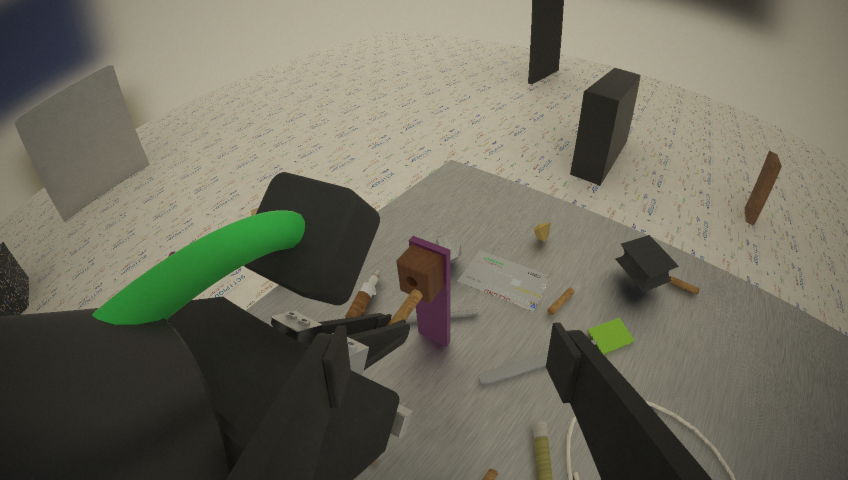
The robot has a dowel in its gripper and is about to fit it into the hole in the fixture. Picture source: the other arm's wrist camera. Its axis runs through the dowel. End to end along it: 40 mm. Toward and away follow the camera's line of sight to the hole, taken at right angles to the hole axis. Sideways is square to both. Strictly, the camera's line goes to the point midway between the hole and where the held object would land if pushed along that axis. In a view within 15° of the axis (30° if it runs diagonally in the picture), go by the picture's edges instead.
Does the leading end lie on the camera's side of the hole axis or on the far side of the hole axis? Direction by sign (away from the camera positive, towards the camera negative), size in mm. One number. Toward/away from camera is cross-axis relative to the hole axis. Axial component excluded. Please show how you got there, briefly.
Leading end at (417, 293), hole at (411, 281)
Gap along the axis ≈ 7.8 mm
Pushed straight in, it lands at (424, 285)
Its miss has a component of 5.1 px towards the camera
Scale that way ≈ 0.79 px/mm
Offset = 5.1 / 0.79 = 6.5 mm
Answer: -6.5
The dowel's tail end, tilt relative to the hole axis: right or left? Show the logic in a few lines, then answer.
Leading end at (417, 293)
20 mm back along its center line: (402, 314)
If it were straight, that would be at (400, 313)
The difference has a component of 1.7 px right
At about 1.58 px/mm, that's 1.7 / 1.58 = 1.1 mm
Its tail end leans asin(1.1 / 20) = 3° that way, so its leading end points left
Answer: right
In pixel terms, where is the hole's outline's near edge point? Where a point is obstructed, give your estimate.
(413, 278)
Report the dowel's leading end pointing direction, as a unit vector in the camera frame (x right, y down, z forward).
[0.48, -0.60, 0.65]
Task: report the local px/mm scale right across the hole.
1.5
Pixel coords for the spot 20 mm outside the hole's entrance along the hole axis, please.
(394, 301)
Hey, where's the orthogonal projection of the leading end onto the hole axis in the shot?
(405, 289)
